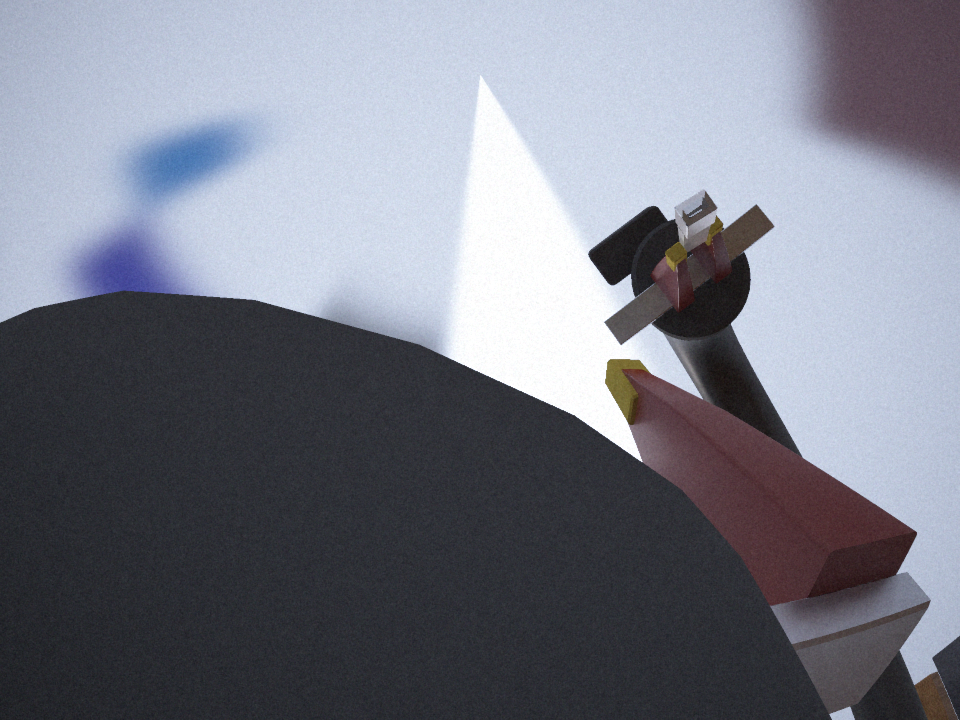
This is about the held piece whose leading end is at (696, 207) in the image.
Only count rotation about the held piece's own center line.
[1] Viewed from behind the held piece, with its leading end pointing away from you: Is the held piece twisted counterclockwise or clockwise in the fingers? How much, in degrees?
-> counterclockwise, 6°
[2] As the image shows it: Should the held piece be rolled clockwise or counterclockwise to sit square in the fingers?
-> counterclockwise
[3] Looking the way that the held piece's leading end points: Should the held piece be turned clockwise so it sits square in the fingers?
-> yes
